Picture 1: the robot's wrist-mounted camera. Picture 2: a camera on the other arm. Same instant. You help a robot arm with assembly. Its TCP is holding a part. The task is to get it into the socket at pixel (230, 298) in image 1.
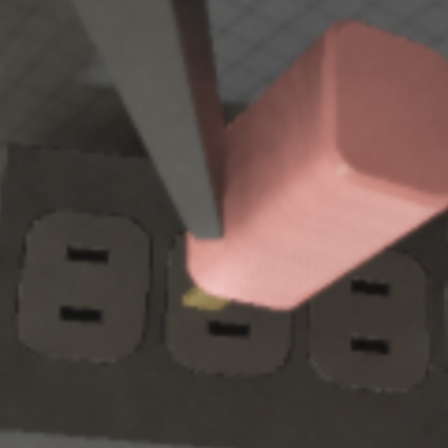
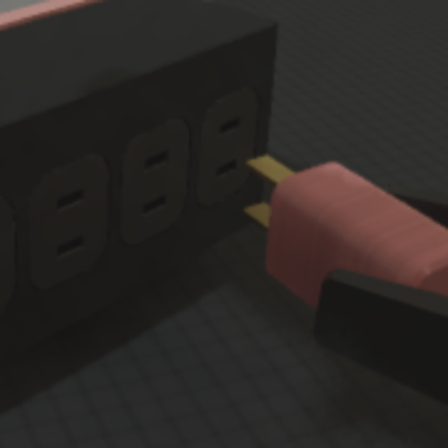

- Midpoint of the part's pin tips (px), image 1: [201, 270]
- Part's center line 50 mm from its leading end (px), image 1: [348, 147]
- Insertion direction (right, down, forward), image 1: [-0.25, 0.24, 0.94]
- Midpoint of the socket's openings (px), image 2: [155, 183]
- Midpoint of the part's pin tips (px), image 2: [253, 184]
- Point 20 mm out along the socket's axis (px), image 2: [217, 213]
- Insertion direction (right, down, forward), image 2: [-0.64, -0.28, 0.72]
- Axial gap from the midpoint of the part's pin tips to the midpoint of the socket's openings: 23.6 mm
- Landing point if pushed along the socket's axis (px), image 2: [180, 151]
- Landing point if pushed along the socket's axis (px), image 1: [183, 321]
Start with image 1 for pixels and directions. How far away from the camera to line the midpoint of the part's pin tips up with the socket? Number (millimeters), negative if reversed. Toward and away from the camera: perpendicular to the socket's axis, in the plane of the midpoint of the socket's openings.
8.0
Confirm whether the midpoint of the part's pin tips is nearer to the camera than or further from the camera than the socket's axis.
Nearer
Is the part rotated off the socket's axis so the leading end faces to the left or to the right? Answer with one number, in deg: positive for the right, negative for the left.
-16
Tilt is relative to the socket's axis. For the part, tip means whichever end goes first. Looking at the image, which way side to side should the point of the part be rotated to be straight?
Right
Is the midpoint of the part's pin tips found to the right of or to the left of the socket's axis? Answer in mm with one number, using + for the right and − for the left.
-6.9
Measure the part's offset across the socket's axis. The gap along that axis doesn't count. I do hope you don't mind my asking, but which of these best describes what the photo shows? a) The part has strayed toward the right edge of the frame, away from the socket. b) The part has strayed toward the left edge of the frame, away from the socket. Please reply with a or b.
b
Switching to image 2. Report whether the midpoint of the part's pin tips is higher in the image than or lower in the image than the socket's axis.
Higher
